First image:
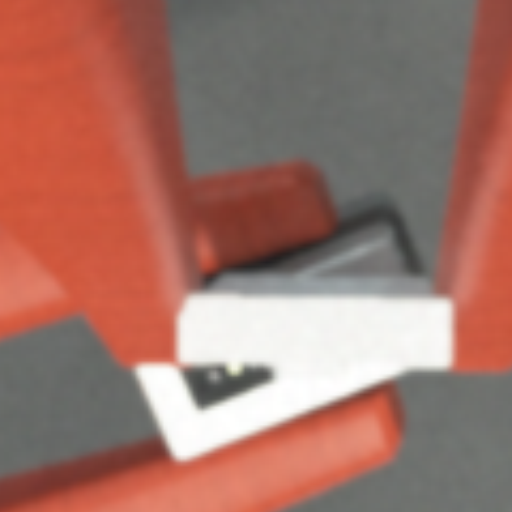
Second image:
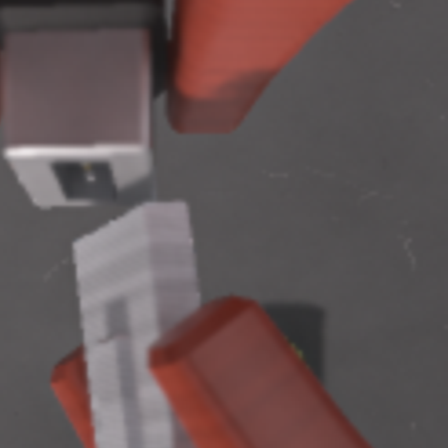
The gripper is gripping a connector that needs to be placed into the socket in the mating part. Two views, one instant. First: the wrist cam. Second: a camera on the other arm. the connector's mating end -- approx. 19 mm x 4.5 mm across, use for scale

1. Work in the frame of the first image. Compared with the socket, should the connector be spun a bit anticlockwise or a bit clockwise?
anticlockwise
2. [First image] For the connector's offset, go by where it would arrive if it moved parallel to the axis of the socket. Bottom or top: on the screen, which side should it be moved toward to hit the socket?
bottom
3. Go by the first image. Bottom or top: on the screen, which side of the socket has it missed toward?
top
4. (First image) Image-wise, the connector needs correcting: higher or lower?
Lower
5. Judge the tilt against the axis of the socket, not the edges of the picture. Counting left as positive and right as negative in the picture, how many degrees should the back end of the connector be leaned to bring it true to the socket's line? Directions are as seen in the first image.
-2°
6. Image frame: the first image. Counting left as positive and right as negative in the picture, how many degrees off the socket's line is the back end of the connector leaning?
2°
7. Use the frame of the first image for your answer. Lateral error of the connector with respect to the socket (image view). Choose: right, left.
Right
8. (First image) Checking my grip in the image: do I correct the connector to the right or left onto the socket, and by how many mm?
Left, 3.9 mm
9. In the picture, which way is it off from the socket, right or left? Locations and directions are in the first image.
right
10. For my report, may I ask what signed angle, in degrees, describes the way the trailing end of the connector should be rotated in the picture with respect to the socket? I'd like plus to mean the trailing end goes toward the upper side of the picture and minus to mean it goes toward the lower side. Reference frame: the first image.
-5°
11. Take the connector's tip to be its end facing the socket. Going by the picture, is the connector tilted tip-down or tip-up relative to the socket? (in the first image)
tip-down
